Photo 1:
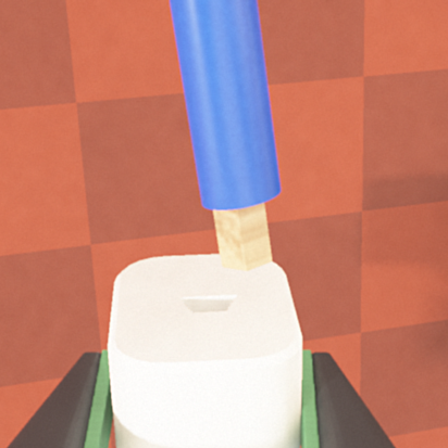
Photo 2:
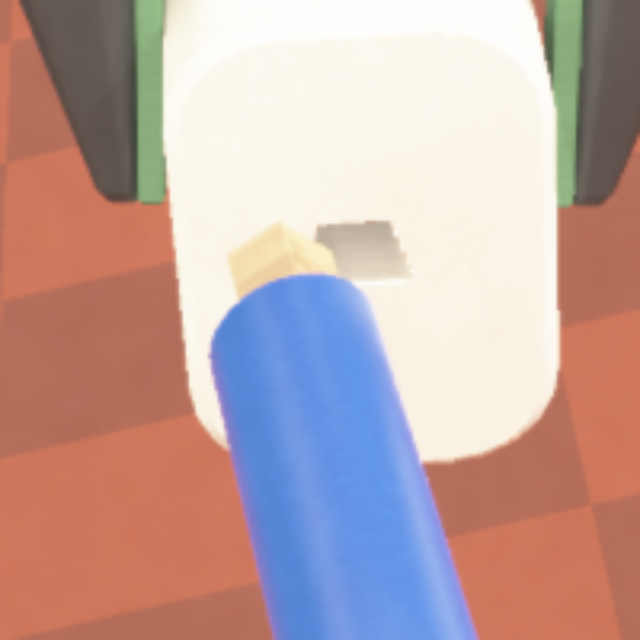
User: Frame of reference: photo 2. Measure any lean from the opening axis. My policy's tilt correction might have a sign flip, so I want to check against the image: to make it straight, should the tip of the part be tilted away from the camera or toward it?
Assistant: The tip should be tilted away from the camera.
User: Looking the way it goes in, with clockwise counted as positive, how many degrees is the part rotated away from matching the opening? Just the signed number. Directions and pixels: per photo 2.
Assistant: -30
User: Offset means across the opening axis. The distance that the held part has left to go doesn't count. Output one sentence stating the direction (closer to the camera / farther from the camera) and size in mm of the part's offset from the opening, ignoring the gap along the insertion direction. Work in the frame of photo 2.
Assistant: The part is 5.0 mm closer to the camera.
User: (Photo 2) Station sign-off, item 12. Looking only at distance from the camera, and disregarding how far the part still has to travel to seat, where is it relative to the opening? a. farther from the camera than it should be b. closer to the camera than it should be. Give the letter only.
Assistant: b
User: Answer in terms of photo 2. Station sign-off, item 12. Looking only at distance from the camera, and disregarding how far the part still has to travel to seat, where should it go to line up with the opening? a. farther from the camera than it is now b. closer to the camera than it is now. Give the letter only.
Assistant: a
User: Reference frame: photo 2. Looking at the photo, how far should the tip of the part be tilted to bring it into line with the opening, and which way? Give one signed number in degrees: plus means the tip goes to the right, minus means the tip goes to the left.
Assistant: 7°
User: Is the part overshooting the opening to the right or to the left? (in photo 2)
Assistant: left
